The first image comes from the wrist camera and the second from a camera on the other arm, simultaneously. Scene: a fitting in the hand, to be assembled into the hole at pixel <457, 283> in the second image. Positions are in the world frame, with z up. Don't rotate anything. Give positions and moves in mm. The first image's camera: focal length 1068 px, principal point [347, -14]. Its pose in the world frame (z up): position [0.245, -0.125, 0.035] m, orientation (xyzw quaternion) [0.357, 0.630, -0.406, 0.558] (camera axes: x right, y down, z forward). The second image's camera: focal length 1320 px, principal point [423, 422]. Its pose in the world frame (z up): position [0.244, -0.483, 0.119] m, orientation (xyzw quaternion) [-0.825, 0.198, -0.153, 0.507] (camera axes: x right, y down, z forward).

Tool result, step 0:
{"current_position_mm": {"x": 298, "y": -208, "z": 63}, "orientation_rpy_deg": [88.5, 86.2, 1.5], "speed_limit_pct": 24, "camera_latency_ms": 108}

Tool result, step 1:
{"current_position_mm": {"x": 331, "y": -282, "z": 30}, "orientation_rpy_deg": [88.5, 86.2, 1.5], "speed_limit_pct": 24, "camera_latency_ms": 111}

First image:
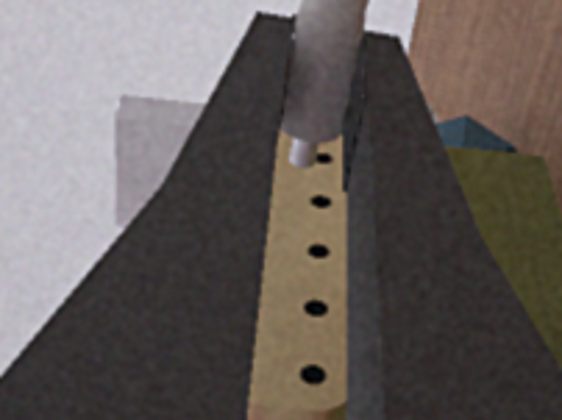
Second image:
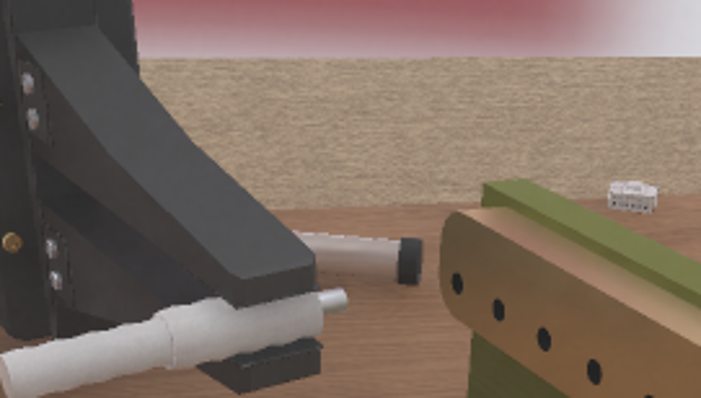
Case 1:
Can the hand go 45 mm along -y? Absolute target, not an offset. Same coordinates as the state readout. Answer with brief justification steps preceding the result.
Now at {"x": 331, "y": -282, "z": 30}
Move by {"x": 0, "y": -45, "z": 0}
x: 331 + 0 = 331
y: -282 - 45 = -327
z: 30 + 0 = 30
Answer: {"x": 331, "y": -327, "z": 30}

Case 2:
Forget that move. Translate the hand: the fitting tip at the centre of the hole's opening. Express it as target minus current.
{"x": 33, "y": 14, "z": -6}
